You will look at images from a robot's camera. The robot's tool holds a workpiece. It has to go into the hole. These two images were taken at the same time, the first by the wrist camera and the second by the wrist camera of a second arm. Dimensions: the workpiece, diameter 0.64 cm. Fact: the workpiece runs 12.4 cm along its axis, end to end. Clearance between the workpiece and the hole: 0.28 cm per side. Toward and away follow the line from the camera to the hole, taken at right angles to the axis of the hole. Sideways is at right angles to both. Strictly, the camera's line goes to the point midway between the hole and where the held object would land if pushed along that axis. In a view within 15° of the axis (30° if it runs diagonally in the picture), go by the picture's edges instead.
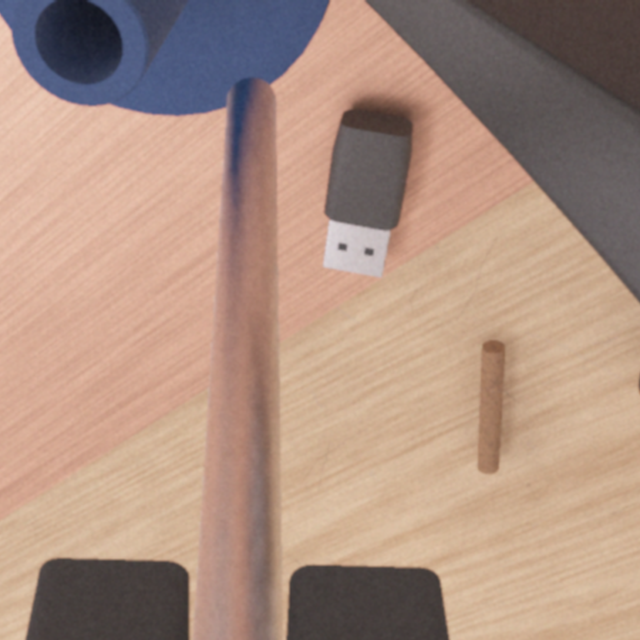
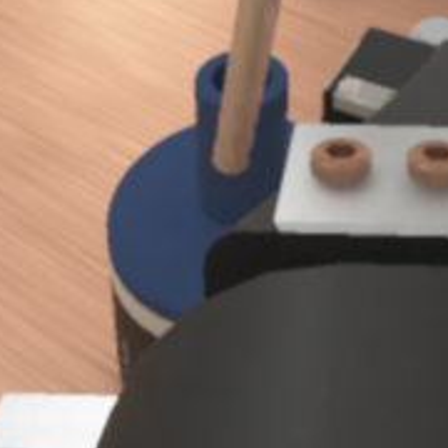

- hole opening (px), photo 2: (242, 77)
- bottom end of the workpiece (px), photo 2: (231, 158)
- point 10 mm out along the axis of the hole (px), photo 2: (241, 35)
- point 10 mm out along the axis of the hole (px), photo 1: (54, 76)
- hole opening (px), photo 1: (78, 41)
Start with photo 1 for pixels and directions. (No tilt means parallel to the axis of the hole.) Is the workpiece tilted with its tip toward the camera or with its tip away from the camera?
It's tilted 10° with its tip away from the camera.
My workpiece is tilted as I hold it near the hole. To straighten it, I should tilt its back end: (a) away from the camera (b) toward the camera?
a
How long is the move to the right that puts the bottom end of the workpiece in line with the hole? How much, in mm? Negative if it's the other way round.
-23.0
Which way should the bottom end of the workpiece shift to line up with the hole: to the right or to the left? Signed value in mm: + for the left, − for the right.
23.0
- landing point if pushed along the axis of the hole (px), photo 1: (253, 95)
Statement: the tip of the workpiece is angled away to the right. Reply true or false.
false
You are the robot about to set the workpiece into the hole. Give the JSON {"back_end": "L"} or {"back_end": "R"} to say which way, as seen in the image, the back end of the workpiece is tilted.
{"back_end": "R"}
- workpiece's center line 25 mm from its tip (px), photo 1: (249, 185)
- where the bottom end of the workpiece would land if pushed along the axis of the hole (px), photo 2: (231, 165)
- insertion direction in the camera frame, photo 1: [0.22, -0.63, 0.75]
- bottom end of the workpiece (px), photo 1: (251, 101)
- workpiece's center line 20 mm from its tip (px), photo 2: (245, 82)
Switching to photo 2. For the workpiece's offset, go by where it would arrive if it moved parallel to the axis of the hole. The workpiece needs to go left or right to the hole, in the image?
Right
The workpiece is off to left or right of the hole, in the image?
Left
